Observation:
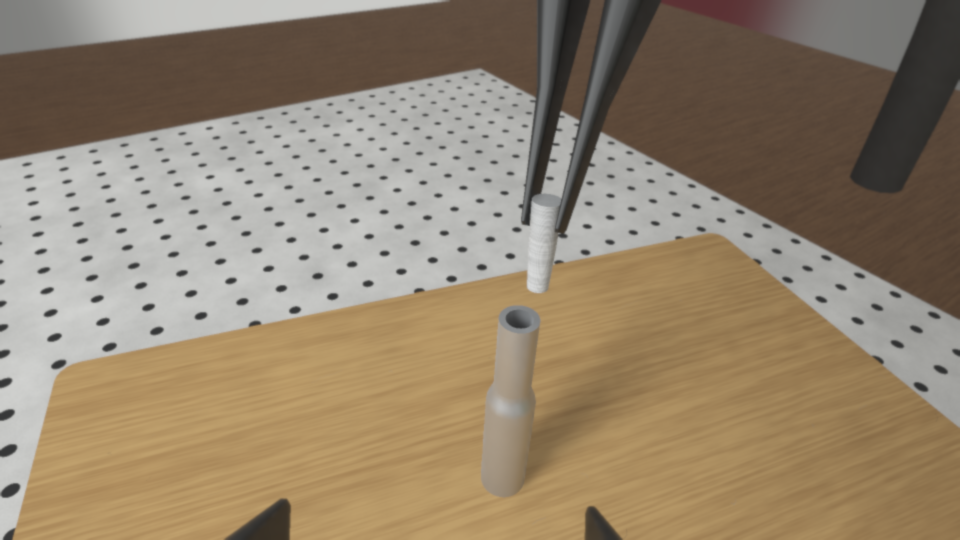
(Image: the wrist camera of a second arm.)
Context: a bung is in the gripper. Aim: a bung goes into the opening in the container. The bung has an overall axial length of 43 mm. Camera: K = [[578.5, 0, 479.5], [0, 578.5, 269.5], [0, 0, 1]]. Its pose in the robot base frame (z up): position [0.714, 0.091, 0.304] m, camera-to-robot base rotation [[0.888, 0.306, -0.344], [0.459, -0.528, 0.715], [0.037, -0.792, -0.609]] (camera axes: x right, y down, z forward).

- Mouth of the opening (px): [519, 319]
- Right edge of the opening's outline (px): [533, 320]
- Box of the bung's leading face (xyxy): [527, 281, 548, 292]
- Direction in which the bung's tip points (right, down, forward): [-0.04, 0.85, 0.53]
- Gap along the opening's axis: 12 mm
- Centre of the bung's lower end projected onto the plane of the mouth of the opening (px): [535, 306]

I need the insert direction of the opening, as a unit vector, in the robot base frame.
[0.00, 0.00, -1.00]

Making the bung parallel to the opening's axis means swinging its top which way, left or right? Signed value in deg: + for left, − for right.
-0.6

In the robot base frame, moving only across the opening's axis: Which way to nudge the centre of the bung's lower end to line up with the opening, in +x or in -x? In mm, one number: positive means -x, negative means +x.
3

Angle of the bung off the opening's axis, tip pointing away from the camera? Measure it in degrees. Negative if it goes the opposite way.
-5.5

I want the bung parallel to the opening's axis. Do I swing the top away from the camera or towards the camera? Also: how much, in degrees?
5.5 degrees towards

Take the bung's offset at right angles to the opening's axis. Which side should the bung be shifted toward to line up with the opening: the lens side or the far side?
the lens side

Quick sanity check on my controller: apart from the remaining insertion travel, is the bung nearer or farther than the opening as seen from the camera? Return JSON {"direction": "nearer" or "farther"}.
{"direction": "farther"}

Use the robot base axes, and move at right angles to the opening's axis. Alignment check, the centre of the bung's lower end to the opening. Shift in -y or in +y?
-y

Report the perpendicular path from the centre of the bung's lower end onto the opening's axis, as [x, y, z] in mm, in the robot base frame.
[-2.9, -11.4, 0.0]
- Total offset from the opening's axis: 12 mm
